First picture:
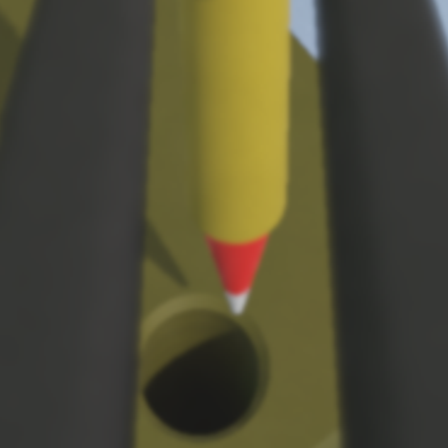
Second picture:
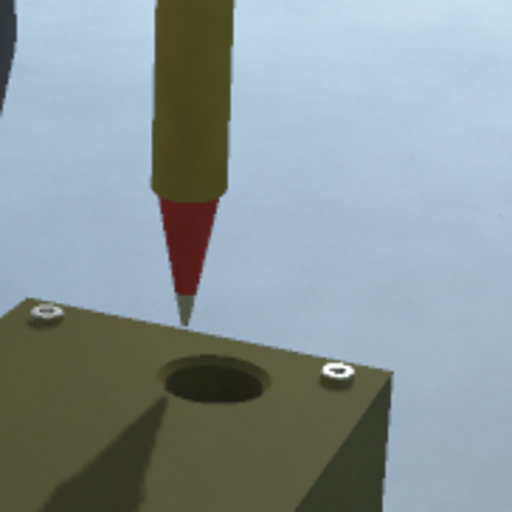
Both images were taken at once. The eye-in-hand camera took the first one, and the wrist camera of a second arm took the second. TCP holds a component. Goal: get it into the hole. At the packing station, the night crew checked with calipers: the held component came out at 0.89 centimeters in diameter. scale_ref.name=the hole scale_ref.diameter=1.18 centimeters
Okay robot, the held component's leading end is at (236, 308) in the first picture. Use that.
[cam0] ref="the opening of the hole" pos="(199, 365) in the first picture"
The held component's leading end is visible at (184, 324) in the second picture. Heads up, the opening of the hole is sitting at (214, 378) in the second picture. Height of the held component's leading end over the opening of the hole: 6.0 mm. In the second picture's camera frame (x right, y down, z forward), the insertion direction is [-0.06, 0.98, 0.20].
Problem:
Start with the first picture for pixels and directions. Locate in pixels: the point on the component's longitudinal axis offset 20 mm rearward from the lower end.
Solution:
(235, 179)
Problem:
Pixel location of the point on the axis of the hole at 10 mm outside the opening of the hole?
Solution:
(202, 312)
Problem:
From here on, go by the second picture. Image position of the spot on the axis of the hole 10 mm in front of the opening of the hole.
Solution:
(218, 299)
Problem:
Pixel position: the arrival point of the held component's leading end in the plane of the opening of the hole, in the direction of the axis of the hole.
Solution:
(182, 372)
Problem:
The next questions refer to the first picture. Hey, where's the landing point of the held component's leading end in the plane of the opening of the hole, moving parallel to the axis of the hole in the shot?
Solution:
(233, 340)
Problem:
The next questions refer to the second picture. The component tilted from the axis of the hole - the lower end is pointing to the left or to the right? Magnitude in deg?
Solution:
1 deg right
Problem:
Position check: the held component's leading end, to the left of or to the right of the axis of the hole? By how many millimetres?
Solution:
3.9 mm left
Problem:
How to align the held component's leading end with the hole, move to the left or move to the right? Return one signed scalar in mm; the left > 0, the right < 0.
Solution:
-3.9
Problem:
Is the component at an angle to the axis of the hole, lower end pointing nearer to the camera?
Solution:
No
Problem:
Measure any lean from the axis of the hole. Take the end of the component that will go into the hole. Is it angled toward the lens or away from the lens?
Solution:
Away from the lens
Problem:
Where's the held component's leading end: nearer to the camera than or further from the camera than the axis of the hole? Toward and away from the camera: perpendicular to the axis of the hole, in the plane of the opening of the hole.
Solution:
Further
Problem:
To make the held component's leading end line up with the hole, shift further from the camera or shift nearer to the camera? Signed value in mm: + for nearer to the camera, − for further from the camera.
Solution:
1.4
